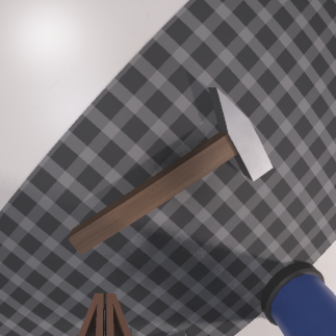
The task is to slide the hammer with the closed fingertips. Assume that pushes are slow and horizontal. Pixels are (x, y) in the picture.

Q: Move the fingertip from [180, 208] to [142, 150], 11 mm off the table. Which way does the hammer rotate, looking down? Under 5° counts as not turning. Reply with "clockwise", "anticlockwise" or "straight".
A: clockwise
